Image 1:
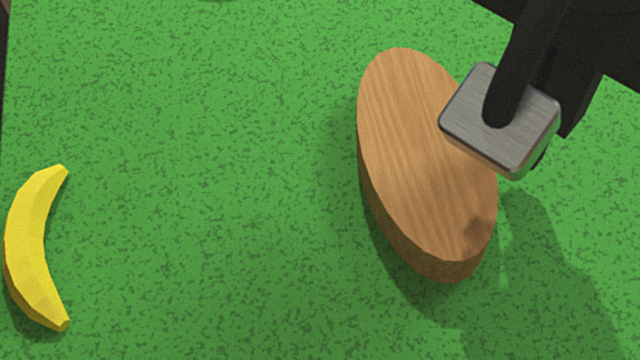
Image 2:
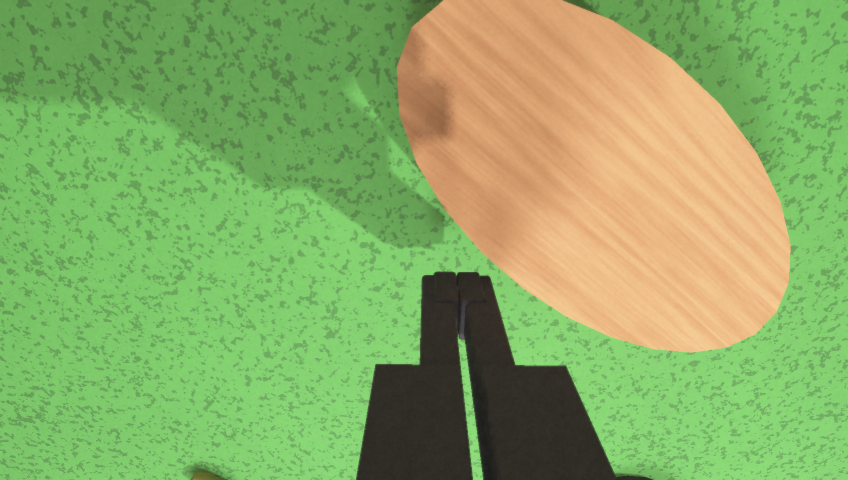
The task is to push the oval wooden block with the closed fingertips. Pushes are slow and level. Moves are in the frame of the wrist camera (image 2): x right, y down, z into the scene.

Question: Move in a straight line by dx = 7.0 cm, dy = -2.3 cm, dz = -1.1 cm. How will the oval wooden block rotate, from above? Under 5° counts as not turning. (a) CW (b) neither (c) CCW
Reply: c

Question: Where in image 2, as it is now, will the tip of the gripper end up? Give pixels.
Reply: (657, 228)

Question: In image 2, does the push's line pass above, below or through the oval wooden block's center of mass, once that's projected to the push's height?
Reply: Below it
